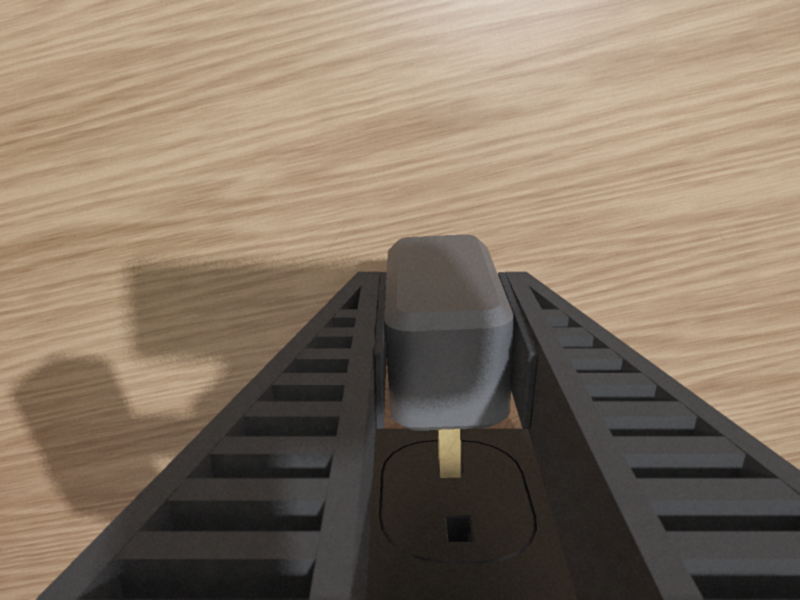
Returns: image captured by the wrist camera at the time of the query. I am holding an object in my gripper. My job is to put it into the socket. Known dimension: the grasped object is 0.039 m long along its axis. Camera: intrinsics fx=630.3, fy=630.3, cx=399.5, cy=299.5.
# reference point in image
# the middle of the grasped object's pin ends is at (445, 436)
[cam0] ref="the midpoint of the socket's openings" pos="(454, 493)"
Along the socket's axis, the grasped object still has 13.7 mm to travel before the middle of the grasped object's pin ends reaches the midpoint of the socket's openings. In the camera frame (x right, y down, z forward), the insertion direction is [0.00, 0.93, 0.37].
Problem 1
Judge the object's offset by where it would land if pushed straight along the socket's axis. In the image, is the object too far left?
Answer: Yes

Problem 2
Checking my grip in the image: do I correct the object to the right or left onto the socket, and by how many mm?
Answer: Right, 2.4 mm

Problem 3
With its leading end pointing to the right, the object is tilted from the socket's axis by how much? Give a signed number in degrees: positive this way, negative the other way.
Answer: 2

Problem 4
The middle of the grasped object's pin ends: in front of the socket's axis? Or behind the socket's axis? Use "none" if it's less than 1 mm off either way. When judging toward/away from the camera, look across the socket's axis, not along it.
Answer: behind

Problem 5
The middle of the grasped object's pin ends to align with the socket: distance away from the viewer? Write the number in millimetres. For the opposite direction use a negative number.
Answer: -1.7

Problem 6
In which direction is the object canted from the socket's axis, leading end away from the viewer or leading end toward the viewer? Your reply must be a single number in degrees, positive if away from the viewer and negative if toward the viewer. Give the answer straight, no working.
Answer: 3

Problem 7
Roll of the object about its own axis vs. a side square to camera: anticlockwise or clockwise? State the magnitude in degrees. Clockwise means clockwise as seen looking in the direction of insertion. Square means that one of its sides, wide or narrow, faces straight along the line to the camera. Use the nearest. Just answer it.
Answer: anticlockwise, 3 deg
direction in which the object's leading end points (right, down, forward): [0.05, 0.91, 0.41]
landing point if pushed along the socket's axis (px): (444, 487)
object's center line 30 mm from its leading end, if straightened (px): (449, 308)
